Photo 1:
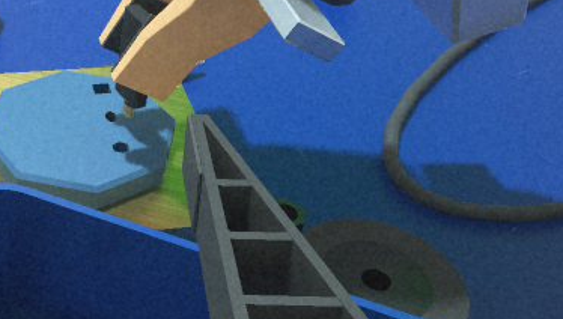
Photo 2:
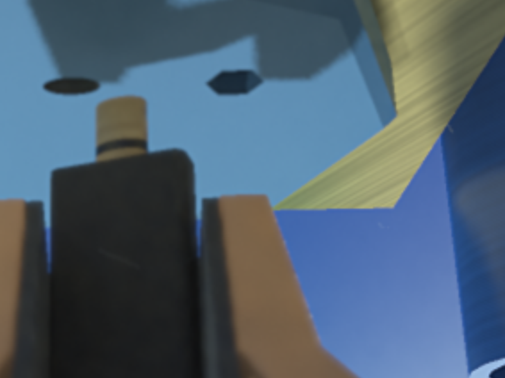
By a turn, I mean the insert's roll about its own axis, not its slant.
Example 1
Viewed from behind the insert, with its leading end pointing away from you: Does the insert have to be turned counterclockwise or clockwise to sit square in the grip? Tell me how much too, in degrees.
clockwise, 19 degrees
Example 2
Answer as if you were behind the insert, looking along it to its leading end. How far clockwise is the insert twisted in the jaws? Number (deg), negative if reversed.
-19
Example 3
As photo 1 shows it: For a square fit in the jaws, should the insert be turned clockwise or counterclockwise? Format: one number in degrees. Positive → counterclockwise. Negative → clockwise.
-19
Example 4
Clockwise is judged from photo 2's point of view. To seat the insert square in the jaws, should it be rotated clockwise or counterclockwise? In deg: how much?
clockwise, 19 degrees
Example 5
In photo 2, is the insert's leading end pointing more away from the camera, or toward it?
away
